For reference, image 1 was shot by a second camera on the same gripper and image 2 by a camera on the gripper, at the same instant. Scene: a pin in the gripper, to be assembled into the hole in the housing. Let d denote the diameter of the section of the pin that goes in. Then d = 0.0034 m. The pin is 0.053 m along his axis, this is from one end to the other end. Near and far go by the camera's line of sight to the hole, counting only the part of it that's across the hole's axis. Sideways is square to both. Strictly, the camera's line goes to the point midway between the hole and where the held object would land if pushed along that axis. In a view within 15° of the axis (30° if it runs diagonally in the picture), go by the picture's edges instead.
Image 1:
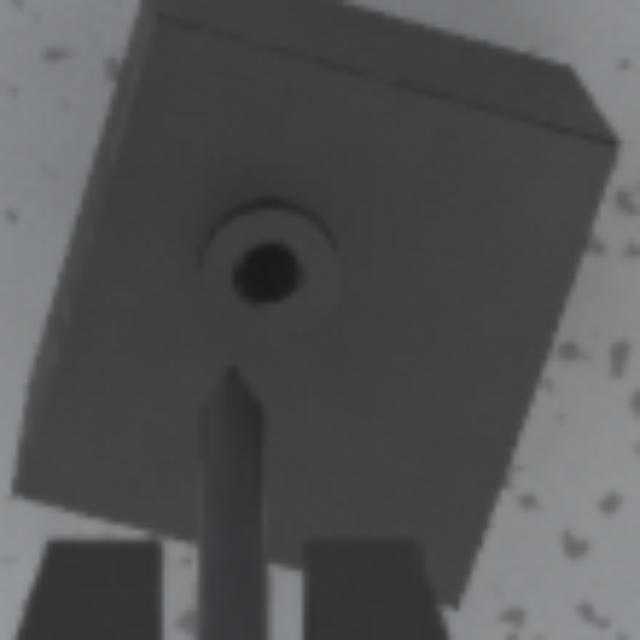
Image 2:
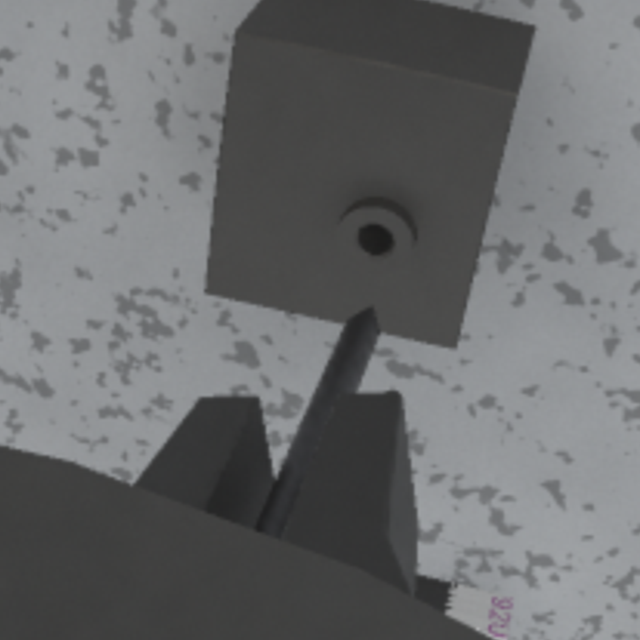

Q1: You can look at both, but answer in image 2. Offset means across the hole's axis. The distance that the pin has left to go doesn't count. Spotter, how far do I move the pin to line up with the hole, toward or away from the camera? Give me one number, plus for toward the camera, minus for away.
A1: -2 mm
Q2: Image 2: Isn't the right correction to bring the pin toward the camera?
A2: No
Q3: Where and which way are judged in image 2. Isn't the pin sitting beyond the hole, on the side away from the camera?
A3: No
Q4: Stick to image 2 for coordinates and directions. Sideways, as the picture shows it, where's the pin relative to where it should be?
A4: Too far right
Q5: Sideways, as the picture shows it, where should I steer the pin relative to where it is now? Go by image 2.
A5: Further left
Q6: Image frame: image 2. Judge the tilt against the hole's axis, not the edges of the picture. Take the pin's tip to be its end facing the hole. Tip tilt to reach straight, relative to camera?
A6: 7.6° toward the camera.
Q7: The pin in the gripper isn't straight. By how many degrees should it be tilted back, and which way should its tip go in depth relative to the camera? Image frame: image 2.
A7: 7.6°, tip toward the camera
